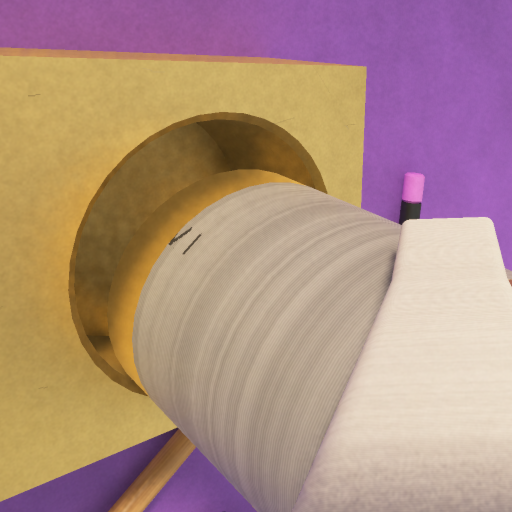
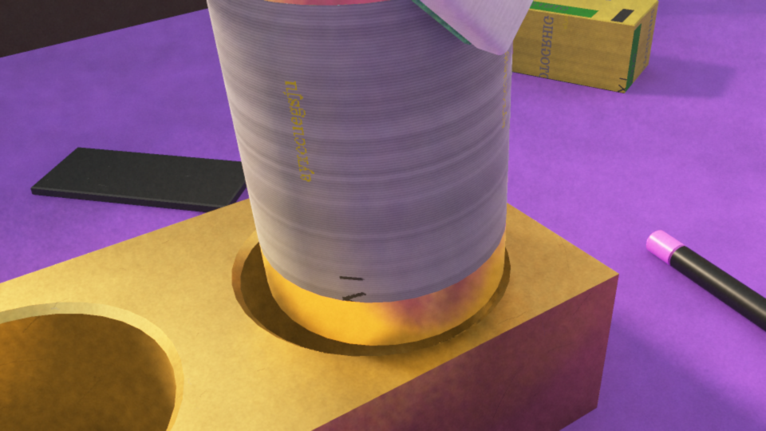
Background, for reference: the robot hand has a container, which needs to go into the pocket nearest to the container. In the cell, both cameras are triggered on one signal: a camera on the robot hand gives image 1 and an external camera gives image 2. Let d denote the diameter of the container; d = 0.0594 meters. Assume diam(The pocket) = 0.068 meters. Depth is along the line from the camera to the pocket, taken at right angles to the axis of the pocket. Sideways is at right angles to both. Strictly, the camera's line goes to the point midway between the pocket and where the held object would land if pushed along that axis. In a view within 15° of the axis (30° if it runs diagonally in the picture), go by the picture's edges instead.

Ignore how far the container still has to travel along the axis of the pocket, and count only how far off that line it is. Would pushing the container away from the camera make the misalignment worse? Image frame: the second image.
No

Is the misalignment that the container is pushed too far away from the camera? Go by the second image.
No

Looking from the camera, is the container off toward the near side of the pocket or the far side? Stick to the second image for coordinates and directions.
Near side

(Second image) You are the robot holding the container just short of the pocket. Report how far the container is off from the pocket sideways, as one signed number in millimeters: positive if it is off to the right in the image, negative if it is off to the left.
+3.7 mm

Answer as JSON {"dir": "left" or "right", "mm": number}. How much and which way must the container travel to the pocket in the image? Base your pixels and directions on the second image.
{"dir": "left", "mm": 3.7}

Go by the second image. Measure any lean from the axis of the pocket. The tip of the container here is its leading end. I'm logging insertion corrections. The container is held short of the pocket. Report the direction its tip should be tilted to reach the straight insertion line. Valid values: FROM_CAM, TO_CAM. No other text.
TO_CAM

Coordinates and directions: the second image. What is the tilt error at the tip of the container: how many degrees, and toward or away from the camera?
6° away from the camera

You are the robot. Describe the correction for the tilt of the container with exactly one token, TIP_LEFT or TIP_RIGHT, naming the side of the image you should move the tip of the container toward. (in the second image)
TIP_LEFT
